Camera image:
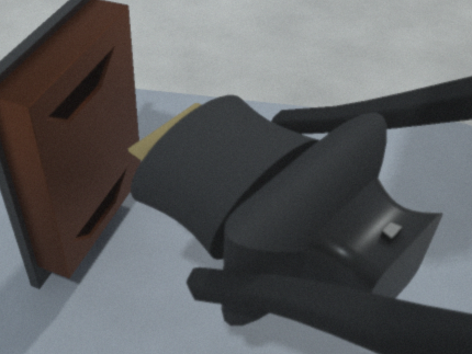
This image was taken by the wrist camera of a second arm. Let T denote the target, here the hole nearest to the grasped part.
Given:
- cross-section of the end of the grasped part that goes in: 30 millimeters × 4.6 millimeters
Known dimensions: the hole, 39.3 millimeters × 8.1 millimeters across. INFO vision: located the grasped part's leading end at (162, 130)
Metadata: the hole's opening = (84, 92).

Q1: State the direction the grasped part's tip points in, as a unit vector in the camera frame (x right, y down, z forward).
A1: [-0.68, -0.49, 0.55]

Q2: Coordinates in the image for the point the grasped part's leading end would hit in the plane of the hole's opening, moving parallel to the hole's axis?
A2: (73, 105)

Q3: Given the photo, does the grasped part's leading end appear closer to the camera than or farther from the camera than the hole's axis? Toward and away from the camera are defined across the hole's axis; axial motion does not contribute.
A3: closer

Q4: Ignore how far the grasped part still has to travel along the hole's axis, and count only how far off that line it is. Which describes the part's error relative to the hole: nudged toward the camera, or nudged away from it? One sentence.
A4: It's nudged toward the camera.

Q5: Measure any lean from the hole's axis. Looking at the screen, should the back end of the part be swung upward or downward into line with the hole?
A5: upward

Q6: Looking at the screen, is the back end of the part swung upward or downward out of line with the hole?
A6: downward

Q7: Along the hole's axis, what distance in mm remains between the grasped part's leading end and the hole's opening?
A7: 32.5 mm

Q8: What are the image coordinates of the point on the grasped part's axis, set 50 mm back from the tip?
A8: (297, 215)

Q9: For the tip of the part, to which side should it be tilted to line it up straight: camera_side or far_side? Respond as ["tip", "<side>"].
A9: ["tip", "camera_side"]

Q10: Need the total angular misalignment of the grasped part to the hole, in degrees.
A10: 20.0 degrees
